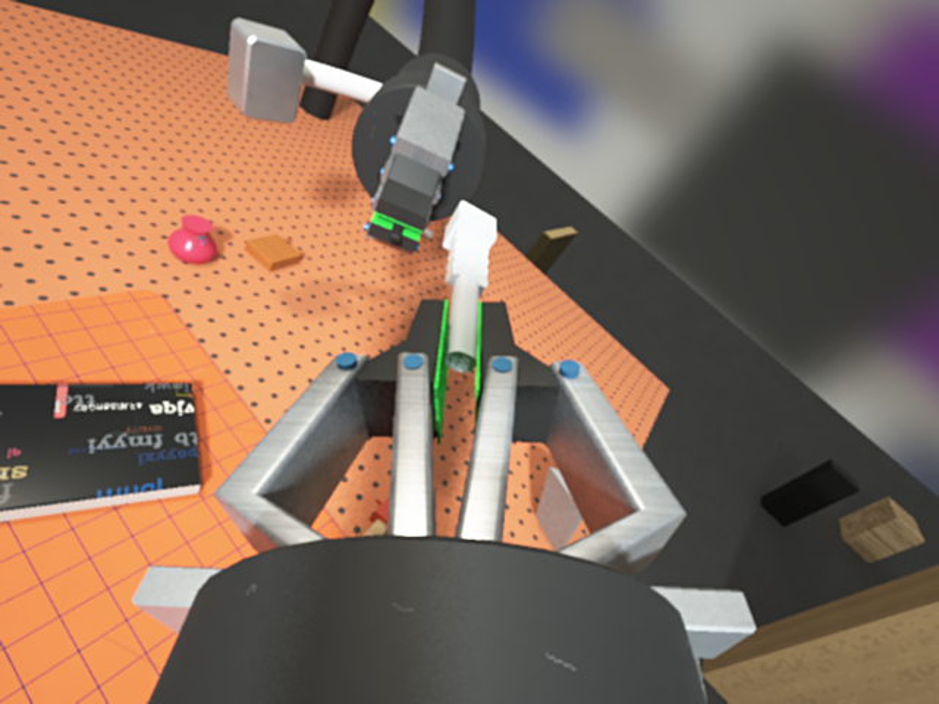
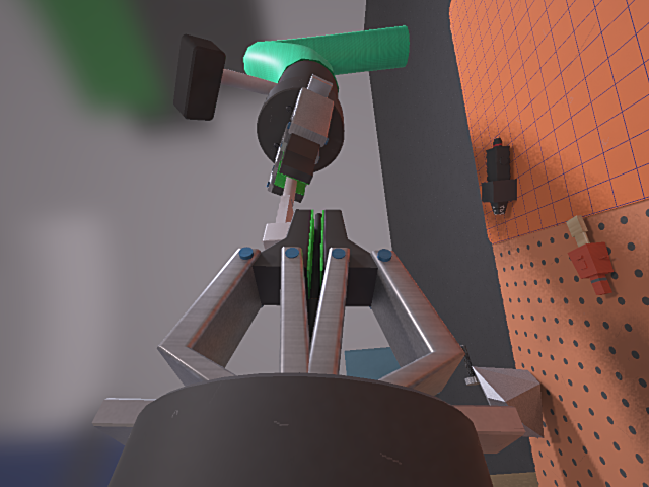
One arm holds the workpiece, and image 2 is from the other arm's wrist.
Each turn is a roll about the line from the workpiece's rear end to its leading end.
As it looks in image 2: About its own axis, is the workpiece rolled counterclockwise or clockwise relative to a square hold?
Counterclockwise
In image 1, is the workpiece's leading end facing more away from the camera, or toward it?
Away
